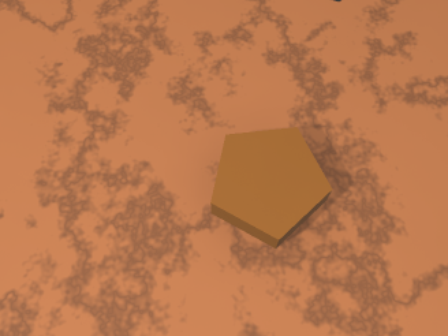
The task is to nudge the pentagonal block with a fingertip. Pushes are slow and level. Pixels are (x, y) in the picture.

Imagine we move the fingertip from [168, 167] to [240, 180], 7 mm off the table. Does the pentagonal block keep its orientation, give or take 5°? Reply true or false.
true
